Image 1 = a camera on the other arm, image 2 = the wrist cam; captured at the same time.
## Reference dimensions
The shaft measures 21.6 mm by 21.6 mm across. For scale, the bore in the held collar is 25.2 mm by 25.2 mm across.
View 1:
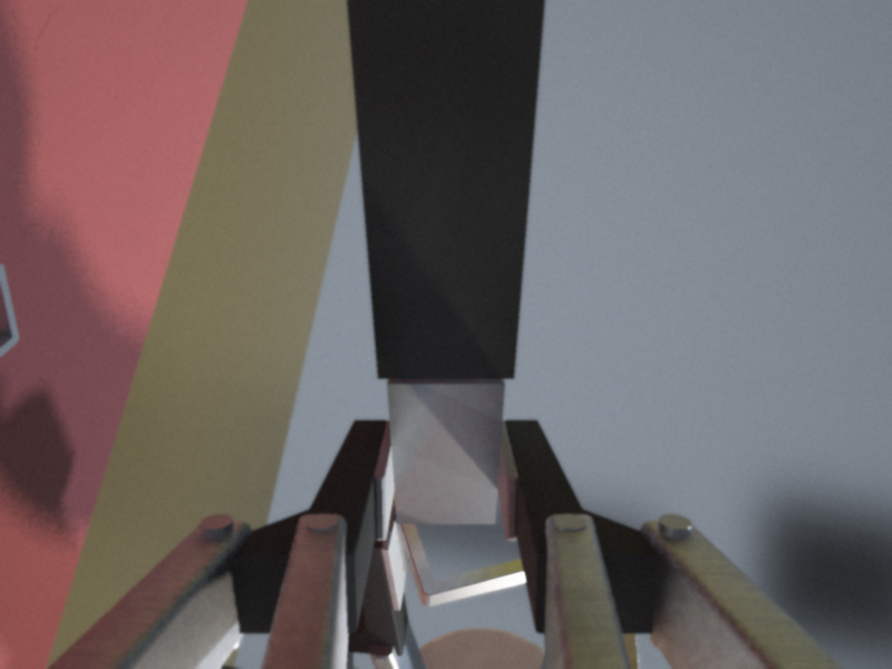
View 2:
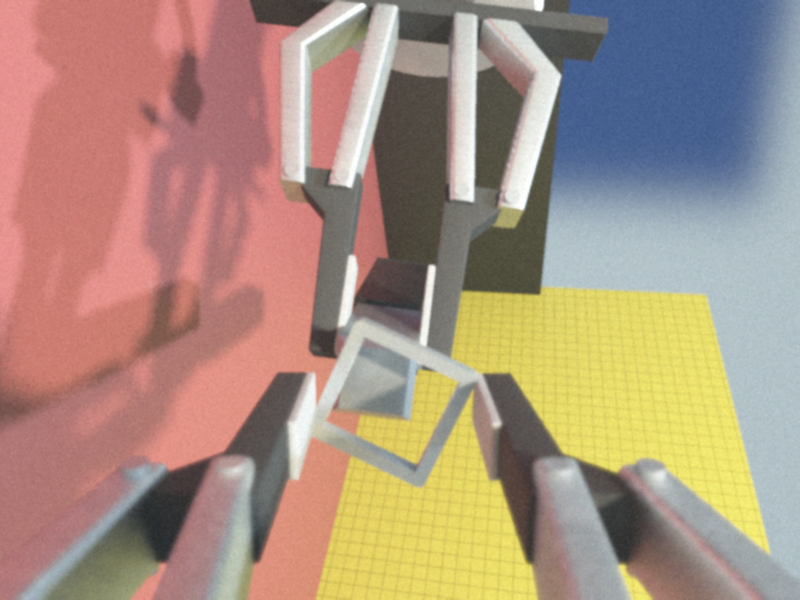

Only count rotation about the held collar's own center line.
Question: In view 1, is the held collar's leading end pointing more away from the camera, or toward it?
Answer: toward
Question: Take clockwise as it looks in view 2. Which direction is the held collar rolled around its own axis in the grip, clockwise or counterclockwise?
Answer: clockwise
